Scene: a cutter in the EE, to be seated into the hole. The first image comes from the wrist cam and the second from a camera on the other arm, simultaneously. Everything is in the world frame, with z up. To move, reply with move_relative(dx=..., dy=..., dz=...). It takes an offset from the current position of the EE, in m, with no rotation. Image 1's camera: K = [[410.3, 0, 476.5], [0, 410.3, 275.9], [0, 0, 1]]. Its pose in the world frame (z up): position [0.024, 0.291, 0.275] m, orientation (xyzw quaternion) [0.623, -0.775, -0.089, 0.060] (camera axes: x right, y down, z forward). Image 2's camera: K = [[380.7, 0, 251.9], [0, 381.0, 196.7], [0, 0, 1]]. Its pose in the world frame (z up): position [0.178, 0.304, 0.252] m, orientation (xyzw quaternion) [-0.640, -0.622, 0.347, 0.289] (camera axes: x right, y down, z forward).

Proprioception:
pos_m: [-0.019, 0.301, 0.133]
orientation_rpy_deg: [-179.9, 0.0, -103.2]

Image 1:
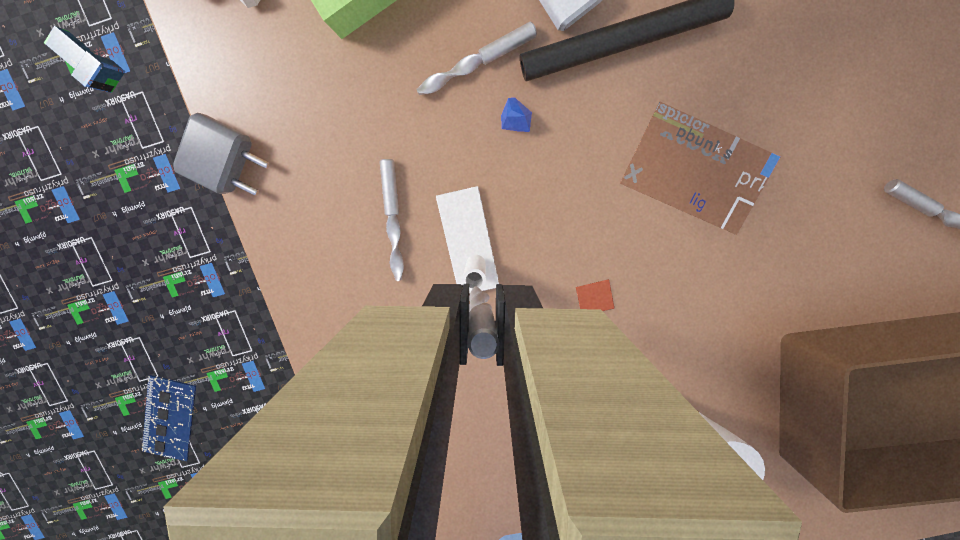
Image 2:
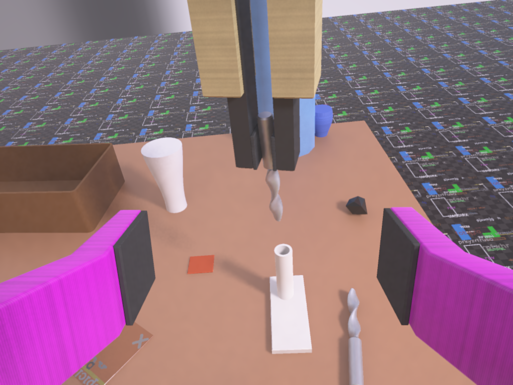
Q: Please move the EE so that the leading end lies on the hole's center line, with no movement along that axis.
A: move_relative(dx=0.001, dy=0.003, dz=0.000)
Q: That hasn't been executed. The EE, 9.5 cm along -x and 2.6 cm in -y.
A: move_relative(dx=-0.095, dy=-0.026, dz=0.000)
